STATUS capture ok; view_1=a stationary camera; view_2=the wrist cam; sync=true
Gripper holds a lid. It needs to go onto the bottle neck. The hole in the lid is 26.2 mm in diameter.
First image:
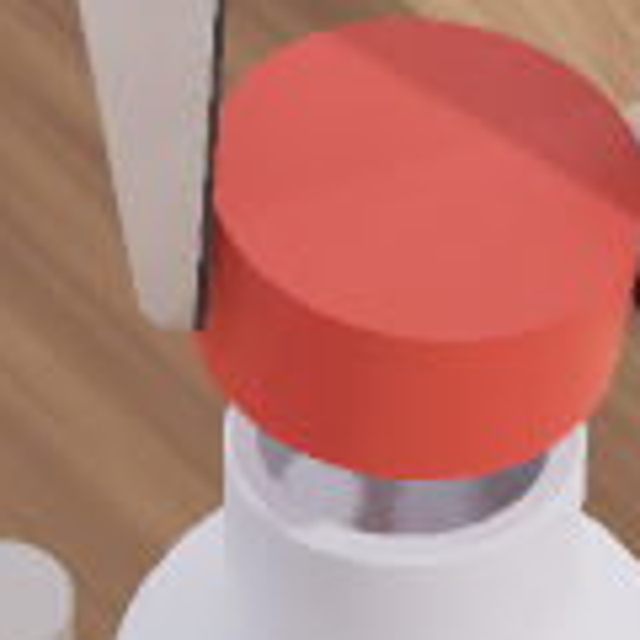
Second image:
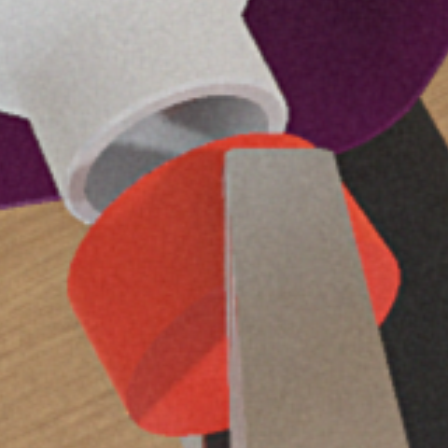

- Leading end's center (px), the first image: (402, 320)
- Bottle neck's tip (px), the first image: (404, 429)
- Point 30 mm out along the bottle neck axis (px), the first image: (412, 96)
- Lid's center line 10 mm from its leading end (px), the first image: (421, 216)
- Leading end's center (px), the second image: (198, 236)
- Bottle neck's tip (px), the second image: (177, 160)
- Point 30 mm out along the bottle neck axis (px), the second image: (296, 414)
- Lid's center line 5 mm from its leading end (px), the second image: (221, 273)
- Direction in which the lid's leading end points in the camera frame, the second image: [-0.41, -0.75, 0.52]
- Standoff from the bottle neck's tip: 9.1 mm
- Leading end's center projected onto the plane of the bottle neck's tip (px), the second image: (165, 164)
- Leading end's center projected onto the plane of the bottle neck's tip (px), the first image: (400, 415)

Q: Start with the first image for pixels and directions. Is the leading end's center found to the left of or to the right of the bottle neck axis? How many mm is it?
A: Left, 0.3 mm

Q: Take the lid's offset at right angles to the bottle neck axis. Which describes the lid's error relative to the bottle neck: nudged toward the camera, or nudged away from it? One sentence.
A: It's nudged away from the camera.

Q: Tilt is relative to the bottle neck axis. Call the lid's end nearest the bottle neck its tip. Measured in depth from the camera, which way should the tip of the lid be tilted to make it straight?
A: Toward the camera

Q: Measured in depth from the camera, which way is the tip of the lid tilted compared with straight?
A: Away from the camera

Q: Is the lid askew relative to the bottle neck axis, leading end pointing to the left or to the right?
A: Left

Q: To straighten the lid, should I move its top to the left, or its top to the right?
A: Top to the left
